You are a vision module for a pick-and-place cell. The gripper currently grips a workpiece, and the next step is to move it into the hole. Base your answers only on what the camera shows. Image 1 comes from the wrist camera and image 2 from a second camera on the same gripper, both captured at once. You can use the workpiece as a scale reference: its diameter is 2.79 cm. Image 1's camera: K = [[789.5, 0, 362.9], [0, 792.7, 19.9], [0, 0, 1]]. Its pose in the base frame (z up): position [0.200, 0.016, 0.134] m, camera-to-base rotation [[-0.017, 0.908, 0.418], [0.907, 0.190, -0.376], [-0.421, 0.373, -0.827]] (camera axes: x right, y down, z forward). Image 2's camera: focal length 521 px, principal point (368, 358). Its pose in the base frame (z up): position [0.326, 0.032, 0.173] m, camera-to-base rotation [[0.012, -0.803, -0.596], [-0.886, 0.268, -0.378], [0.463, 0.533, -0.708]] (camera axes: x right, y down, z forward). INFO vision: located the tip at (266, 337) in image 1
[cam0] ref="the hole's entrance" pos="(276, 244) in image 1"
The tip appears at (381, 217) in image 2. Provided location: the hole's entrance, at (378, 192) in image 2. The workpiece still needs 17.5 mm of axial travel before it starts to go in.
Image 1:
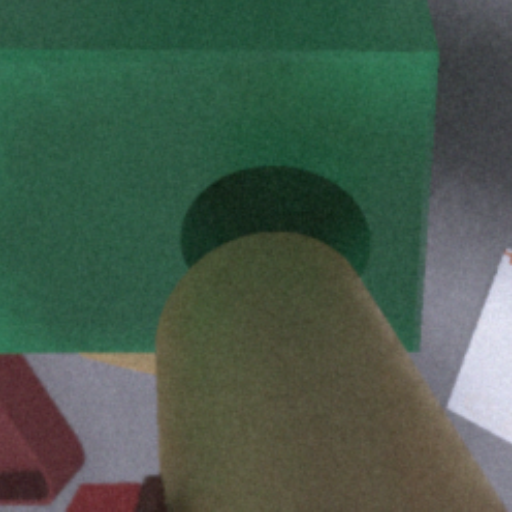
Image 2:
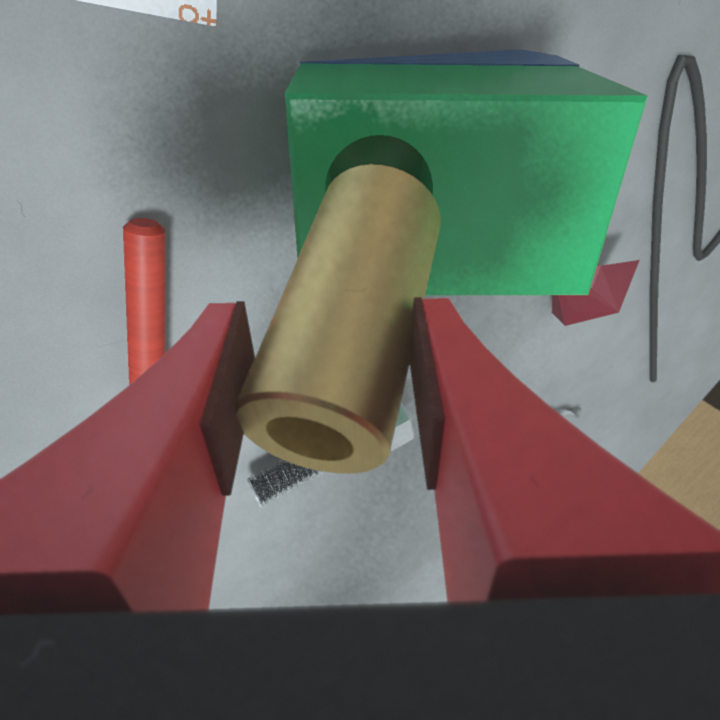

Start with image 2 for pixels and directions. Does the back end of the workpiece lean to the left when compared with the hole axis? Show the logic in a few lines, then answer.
Tip at (381, 217)
50 mm back along its center line: (323, 396)
If it were straight, that would be at (396, 337)
The difference has a component of 84.9 px to the left
At about 5.88 px/mm, that's 84.9 / 5.88 = 14.4 mm
Its back end leans asin(14.4 / 50) = 17° that way, so its tip points to the right
Final answer: Yes
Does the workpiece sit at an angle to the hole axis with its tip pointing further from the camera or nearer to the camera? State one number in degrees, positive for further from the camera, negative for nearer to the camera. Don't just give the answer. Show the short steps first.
Tip at (381, 217)
50 mm back along its center line: (323, 396)
If it were straight, that would be at (396, 337)
The difference has a component of 64.5 px further from the camera
At about 4.69 px/mm, that's 64.5 / 4.69 = 13.8 mm
Its back end leans asin(13.8 / 50) = 16° that way, so its tip points nearer to the camera
Final answer: -16
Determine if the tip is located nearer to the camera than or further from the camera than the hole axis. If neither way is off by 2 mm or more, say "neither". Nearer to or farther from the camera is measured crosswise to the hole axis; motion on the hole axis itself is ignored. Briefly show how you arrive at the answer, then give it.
Image 2: tip at (381, 217), hole at (378, 192)
Image 1: tip at (266, 337), hole at (276, 244)
Let g be the gap along the axis, d the offset away from image 2's camera, and s the offset to the right in image 2
s ≈ -0.2 mm
In image 2 it looks 5.6 mm out along the axis: 0.33 g + 0.94 d = 5.6
In image 1 it looks 11.4 mm out along the axis: 0.65 g - 0.73 d + 0.2 s = 11.4
Solving: g = 17.4 mm, d = -0.2 mm
Final answer: neither
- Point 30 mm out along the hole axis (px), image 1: (255, 422)
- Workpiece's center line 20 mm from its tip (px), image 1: (295, 429)
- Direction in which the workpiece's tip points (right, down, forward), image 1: [-0.27, -0.10, 0.96]
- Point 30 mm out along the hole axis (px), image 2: (384, 239)
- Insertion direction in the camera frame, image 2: [-0.03, -0.60, 0.80]
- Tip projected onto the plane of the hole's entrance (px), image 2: (378, 191)
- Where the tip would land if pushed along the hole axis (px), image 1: (277, 245)
